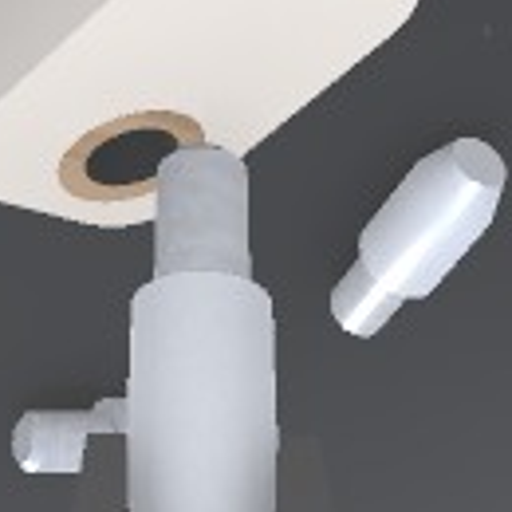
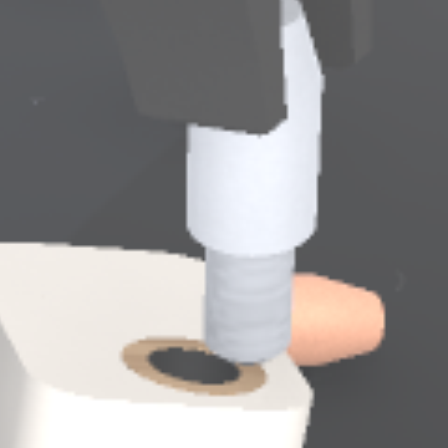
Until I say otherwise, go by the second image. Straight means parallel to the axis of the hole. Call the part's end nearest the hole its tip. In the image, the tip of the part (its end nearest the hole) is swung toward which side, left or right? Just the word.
right

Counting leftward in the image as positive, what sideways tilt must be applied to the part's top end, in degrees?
-8°

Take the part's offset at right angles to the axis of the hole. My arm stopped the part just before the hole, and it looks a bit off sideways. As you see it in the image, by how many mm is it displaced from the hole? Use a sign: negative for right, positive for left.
-4.4 mm

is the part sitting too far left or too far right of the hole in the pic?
too far right

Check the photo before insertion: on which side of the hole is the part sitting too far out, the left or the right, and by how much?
The right, 4.4 mm

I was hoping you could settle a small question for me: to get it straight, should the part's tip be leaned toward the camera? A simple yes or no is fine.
Yes

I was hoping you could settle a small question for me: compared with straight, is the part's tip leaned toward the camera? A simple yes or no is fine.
No

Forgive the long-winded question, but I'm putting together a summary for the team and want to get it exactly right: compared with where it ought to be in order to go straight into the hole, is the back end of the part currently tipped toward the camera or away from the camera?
Toward

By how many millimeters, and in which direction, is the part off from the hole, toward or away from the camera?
4.7 mm away from the camera

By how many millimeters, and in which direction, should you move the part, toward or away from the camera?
4.7 mm toward the camera
